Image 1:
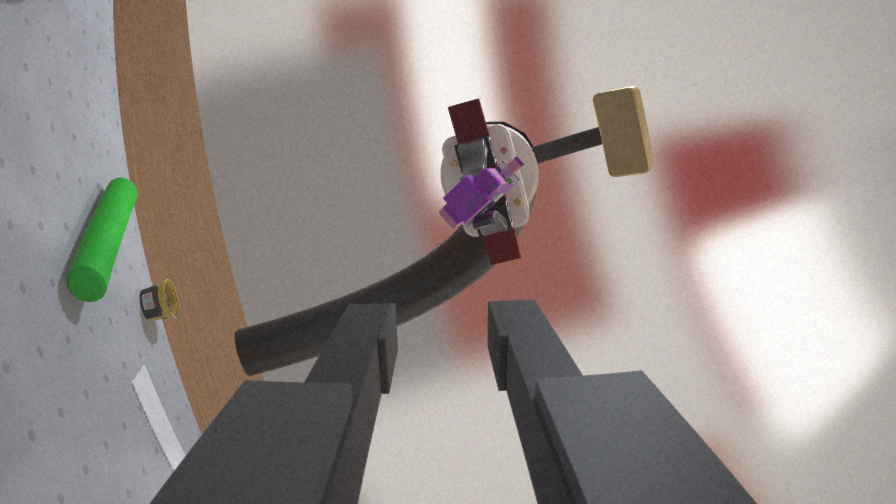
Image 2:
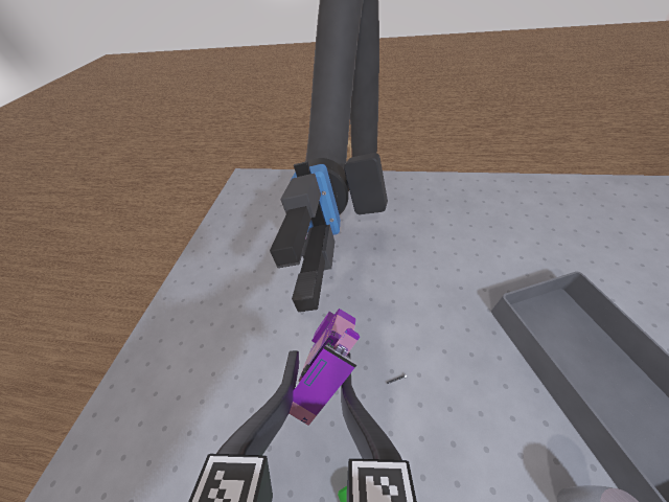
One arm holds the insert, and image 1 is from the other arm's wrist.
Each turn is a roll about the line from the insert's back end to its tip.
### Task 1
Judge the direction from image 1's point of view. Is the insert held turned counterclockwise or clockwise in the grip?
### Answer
Counterclockwise

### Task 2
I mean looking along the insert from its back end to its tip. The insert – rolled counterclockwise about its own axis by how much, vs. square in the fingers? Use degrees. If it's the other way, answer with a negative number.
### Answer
-29

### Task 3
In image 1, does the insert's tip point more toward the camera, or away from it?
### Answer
Toward
